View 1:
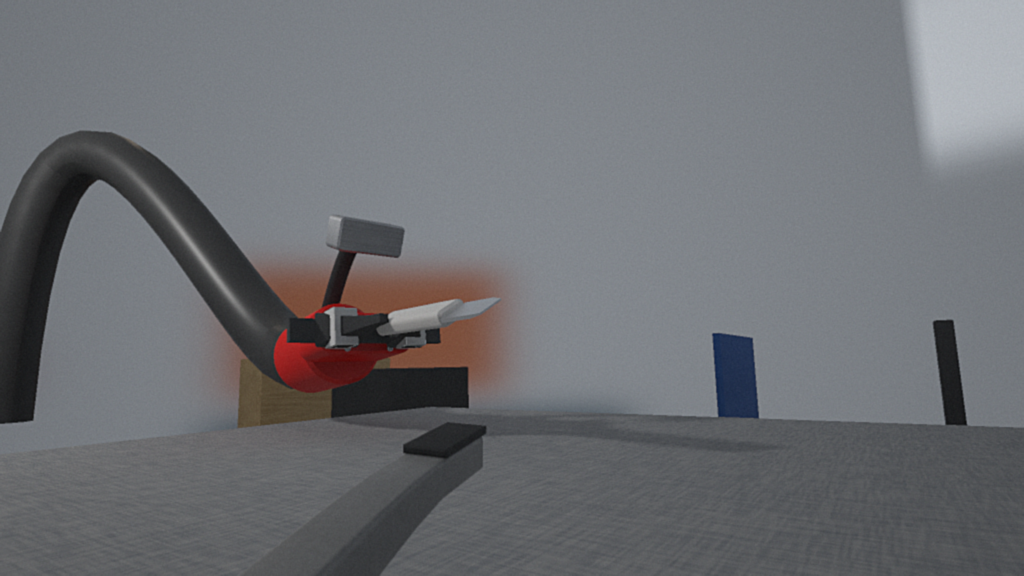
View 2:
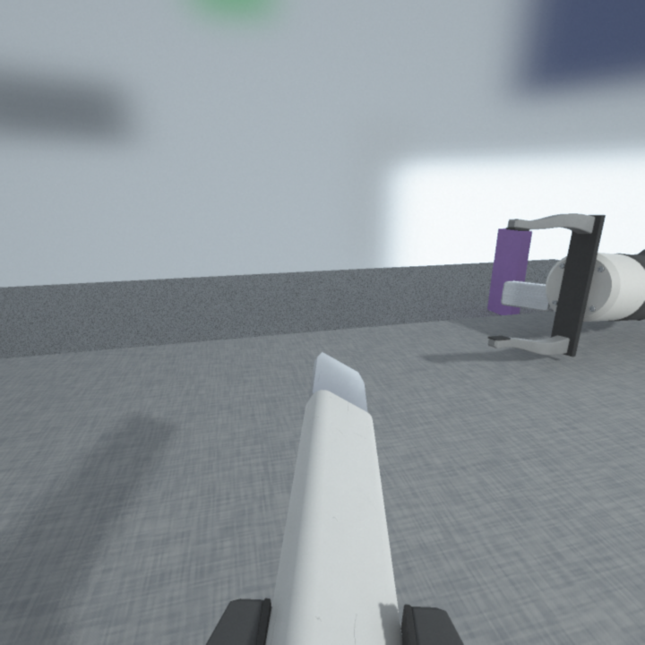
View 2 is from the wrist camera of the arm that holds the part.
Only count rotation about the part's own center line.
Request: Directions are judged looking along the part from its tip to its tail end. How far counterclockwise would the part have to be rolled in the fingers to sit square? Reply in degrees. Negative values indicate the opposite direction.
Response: -31

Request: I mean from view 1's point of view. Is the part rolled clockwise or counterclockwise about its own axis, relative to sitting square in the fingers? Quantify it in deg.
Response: Counterclockwise, 31°
